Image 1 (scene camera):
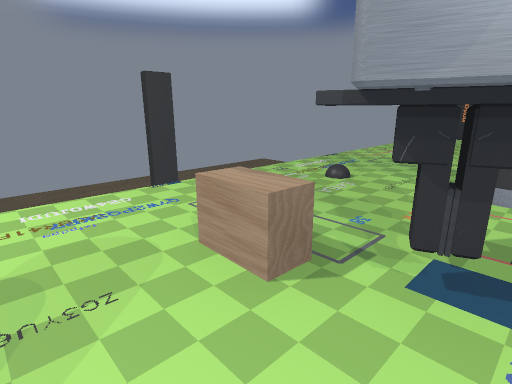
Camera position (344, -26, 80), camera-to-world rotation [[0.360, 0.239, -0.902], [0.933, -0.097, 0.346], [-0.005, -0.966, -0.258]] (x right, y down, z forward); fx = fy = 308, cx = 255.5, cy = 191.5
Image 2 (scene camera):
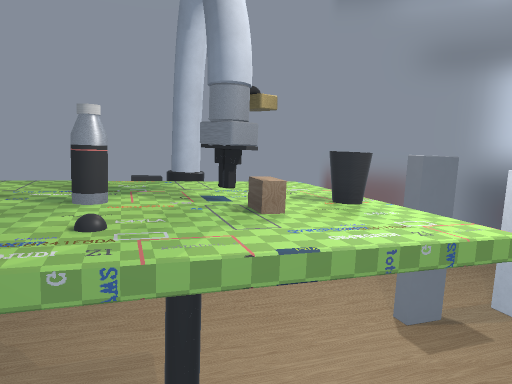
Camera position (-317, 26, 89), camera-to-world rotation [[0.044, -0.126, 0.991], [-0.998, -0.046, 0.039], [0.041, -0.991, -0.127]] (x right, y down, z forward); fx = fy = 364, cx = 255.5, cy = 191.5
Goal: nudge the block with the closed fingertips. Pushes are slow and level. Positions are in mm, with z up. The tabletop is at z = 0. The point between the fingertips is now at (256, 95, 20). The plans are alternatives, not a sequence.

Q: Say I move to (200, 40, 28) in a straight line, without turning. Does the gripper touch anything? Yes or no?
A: Yes

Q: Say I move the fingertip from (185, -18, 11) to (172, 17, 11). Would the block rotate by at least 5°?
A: Yes.

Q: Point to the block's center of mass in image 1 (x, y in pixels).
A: (251, 215)
